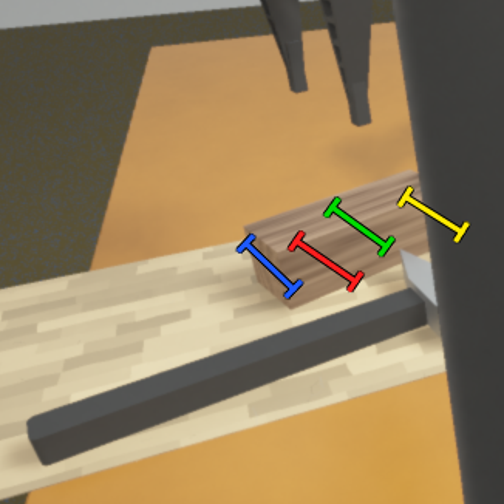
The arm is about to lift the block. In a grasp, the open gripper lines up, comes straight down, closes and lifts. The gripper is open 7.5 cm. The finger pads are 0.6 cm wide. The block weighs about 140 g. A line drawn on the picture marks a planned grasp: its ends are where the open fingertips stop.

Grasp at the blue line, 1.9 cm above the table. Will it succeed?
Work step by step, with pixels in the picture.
Open fingertips: [245, 243] and [293, 289]
Way in: clear.
The fingers overlap it by 2.2 cm from their tips.
Width at the pads: 4.6 cm
Once gripped, the pads press on it head-on.
Weight: about 140 g
Center of mass: [355, 233], 6.0 cm horizontally from the middle of where it's gripped
The pads can hold that.
Answer: Yes.
